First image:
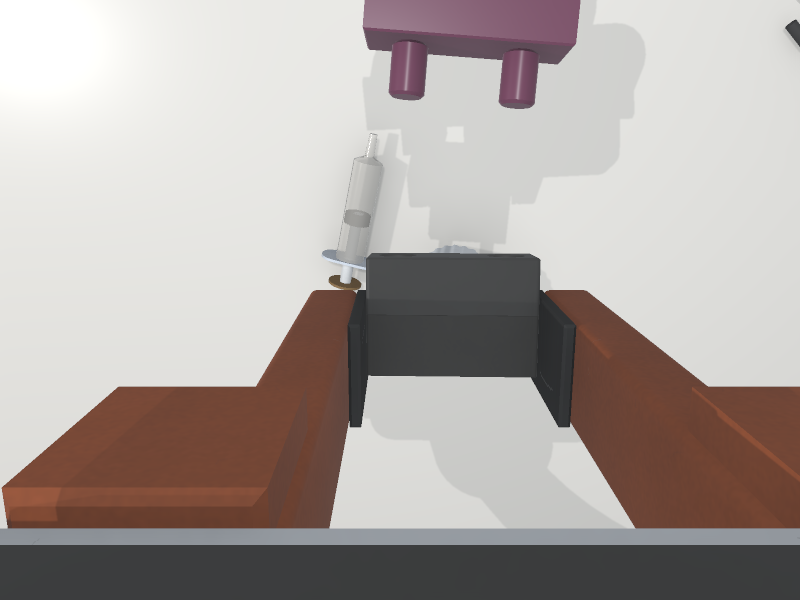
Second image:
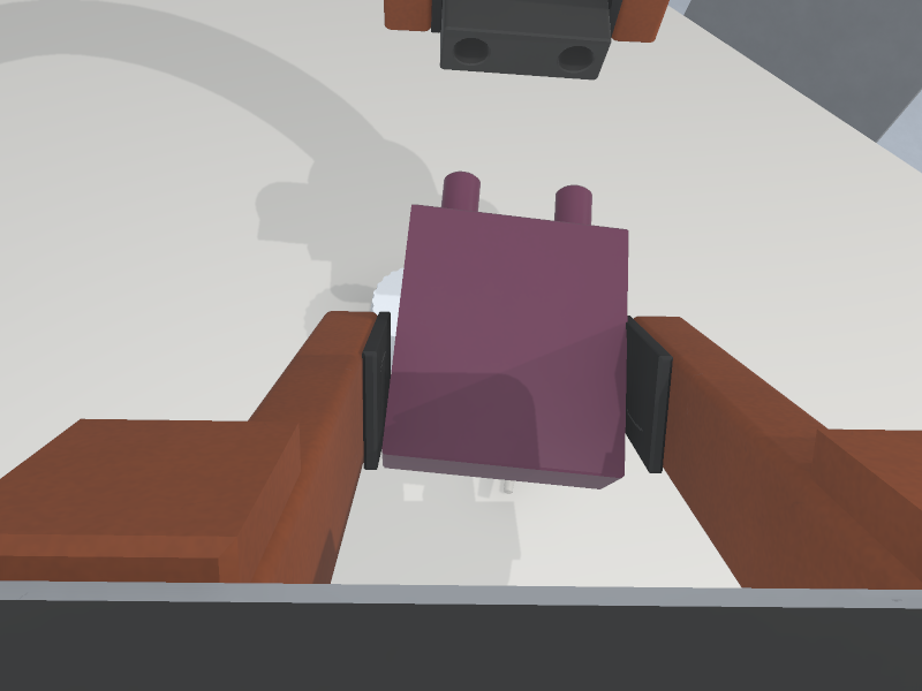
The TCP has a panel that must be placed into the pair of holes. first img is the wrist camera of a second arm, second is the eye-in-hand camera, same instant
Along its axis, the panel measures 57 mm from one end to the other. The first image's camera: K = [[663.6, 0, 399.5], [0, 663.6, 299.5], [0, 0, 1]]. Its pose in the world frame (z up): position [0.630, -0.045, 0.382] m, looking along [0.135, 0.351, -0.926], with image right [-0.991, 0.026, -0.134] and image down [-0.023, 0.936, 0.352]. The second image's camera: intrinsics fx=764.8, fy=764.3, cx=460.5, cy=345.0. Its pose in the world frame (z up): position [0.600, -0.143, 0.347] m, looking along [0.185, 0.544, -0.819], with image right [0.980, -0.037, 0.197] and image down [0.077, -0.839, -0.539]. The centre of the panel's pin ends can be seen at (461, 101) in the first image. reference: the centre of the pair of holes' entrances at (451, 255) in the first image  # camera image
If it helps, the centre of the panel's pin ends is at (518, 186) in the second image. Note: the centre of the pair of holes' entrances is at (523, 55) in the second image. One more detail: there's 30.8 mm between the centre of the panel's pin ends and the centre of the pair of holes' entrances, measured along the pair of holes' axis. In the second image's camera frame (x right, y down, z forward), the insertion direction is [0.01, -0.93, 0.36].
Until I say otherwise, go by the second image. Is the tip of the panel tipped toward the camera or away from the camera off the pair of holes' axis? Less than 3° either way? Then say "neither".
neither
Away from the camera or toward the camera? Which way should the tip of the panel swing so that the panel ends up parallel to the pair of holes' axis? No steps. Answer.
away
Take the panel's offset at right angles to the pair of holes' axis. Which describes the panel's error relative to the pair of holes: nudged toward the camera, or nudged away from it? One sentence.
It's nudged away from the camera.
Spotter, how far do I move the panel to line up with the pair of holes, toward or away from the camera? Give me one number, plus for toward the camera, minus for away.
+1 mm
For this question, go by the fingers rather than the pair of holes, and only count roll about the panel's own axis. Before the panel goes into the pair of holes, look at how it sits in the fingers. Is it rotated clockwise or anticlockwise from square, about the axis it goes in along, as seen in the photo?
It's rotated clockwise from square.
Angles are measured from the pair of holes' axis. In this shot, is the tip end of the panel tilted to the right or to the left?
It's tilted to the right.
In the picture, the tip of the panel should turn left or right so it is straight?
left
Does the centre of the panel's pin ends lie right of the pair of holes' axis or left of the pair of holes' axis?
left
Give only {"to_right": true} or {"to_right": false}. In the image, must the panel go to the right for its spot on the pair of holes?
{"to_right": true}
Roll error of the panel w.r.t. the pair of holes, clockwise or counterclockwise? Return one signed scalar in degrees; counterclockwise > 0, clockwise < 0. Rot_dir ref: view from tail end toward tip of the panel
1
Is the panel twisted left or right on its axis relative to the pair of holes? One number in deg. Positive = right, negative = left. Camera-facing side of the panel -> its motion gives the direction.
-1
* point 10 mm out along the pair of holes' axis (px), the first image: (452, 206)
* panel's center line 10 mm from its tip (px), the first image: (465, 50)
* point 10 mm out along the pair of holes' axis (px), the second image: (525, 94)
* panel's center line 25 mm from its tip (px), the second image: (510, 303)
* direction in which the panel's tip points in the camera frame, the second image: [0.09, -0.94, 0.32]
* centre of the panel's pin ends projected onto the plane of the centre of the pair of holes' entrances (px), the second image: (515, 61)
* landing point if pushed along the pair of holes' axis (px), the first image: (458, 254)
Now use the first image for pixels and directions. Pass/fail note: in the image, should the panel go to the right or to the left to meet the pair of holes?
To the left
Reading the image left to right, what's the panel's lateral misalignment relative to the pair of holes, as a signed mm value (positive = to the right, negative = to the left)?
+1 mm
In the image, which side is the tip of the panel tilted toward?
Left
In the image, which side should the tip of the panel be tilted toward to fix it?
Right
